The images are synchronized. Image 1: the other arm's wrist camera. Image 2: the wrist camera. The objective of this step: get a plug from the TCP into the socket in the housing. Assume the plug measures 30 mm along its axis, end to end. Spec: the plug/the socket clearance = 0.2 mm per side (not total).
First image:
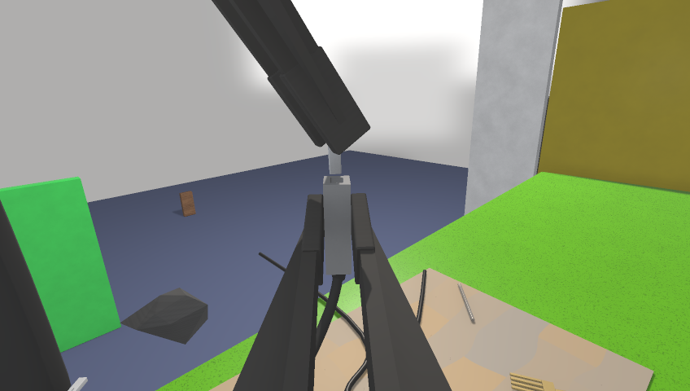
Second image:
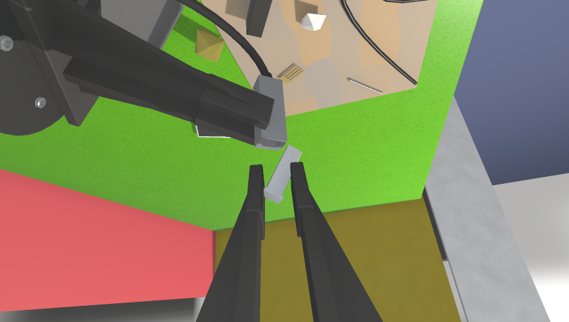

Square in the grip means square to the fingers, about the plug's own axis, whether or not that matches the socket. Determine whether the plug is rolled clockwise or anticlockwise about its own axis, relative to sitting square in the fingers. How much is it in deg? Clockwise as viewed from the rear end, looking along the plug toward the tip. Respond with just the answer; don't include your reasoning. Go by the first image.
22° clockwise
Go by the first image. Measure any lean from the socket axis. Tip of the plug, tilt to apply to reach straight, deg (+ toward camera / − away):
28°
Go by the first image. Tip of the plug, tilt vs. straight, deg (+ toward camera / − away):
-28°
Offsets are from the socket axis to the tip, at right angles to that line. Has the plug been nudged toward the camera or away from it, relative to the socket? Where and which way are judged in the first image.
Away from it
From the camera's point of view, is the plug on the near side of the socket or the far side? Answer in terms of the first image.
The far side.
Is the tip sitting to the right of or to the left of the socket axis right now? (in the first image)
Left
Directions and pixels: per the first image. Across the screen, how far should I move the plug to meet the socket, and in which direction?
0.6 mm to the right
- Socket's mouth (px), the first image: x=336, y=180
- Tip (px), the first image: x=334, y=168
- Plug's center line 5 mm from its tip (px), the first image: x=334, y=159
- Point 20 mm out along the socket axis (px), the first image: x=335, y=129
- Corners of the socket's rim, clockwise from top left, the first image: x=330, y=177, x=343, y=177, x=343, y=182, x=329, y=182
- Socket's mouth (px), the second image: x=270, y=144
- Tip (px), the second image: x=293, y=150
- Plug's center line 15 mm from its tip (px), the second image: x=283, y=172
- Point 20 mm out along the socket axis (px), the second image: x=273, y=181
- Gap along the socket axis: 2.0 mm
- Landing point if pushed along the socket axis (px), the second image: x=293, y=146
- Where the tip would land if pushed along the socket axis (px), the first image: x=335, y=172
